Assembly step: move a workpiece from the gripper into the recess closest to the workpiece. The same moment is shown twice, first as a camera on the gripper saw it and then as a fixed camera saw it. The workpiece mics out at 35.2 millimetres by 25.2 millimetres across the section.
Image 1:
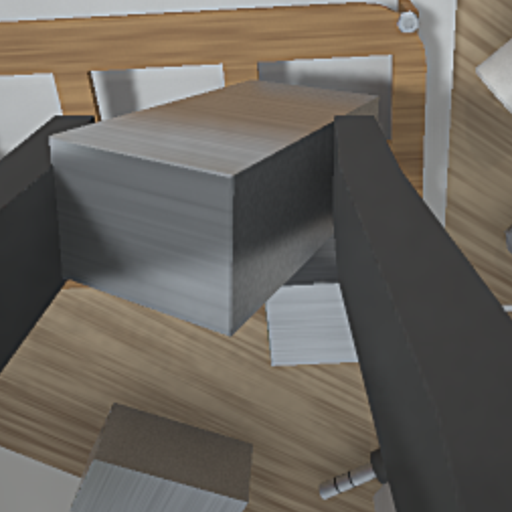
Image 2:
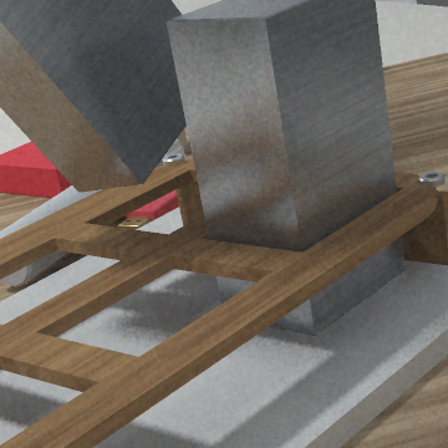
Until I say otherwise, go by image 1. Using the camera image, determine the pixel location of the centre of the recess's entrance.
x=326, y=104
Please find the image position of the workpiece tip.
x=310, y=135
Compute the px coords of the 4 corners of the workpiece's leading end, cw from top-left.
x=252, y=79, x=379, y=95, x=372, y=194, x=250, y=169
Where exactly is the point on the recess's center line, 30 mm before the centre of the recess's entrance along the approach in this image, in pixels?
x=332, y=155
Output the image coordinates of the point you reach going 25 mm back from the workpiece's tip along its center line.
x=262, y=161
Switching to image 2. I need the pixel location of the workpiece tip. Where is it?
x=152, y=133
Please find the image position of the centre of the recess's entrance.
x=180, y=199
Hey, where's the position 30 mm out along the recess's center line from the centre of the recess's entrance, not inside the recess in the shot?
x=154, y=73
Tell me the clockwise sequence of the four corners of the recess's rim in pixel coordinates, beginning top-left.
x=84, y=222, x=189, y=169, x=273, y=176, x=168, y=234
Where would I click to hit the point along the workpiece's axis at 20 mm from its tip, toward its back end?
x=95, y=66
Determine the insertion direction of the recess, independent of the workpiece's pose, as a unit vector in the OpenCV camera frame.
[0.17, 0.88, 0.45]
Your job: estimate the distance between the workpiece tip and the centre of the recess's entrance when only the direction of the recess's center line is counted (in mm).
18
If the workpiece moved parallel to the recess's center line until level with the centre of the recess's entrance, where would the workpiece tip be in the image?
x=167, y=207
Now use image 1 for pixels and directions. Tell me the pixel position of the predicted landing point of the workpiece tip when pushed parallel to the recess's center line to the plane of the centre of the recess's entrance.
x=309, y=107
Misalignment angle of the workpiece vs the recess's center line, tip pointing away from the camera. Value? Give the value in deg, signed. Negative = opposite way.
13.8
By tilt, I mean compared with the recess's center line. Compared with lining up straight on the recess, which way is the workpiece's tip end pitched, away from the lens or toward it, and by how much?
Away from the lens, 13.8°
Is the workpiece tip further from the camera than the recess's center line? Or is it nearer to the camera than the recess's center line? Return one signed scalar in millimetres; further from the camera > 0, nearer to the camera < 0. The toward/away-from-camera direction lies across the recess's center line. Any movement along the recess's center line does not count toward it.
1
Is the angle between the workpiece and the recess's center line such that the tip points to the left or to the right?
right
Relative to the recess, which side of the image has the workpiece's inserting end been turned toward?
Right
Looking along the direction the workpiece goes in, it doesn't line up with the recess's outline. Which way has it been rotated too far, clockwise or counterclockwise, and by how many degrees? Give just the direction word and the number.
clockwise 3.1
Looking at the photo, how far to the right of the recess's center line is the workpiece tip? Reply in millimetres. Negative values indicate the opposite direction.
-5
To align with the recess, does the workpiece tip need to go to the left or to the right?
right
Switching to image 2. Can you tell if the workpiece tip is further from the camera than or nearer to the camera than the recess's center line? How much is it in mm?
4 mm nearer
